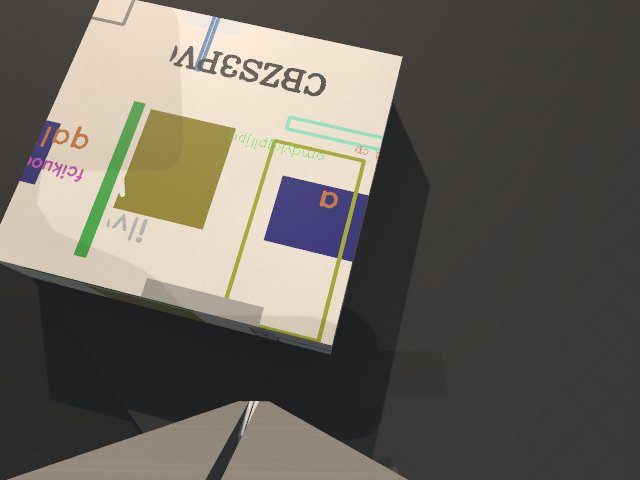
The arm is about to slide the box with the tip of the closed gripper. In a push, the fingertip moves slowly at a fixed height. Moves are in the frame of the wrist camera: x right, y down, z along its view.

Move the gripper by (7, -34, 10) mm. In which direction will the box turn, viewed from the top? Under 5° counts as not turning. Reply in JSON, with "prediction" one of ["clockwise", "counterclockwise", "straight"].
{"prediction": "counterclockwise"}
